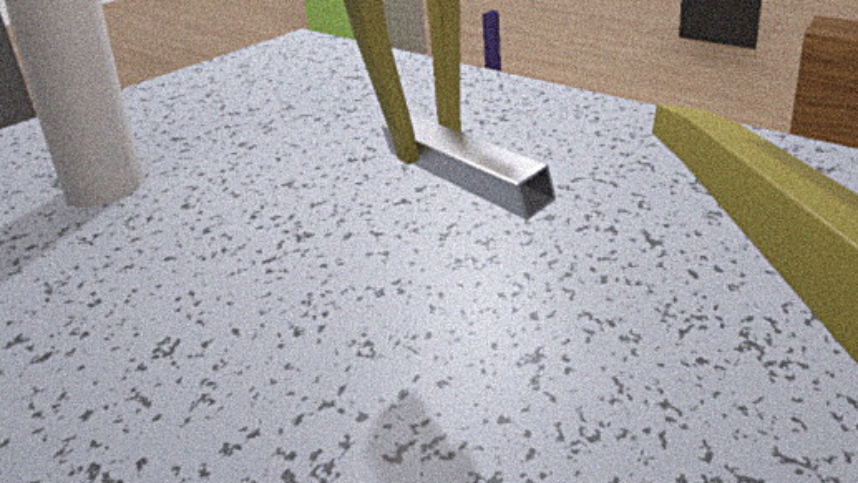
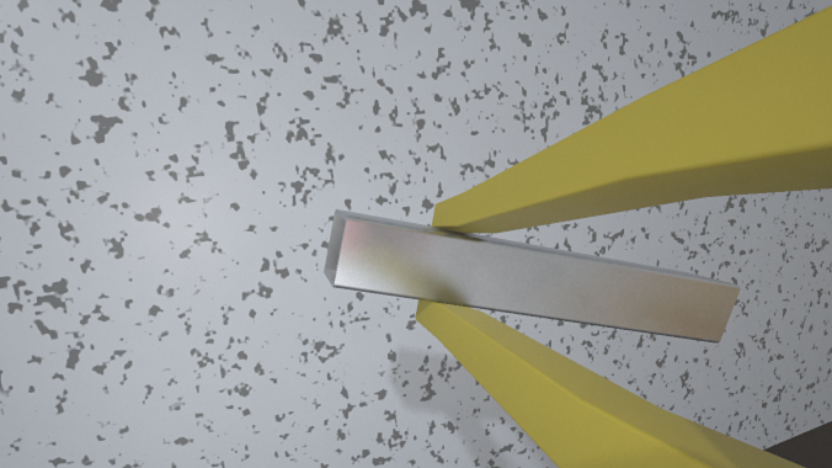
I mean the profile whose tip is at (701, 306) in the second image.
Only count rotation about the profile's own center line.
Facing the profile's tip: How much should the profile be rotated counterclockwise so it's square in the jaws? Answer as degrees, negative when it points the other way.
-8.1

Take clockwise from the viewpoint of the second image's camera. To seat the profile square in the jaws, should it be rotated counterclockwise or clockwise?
Counterclockwise

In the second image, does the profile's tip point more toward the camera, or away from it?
Away

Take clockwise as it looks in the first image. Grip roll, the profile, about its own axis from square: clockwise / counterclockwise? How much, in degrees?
Counterclockwise, 8.1°

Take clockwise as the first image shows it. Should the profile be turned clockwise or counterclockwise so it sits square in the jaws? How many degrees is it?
Clockwise, 8.1°
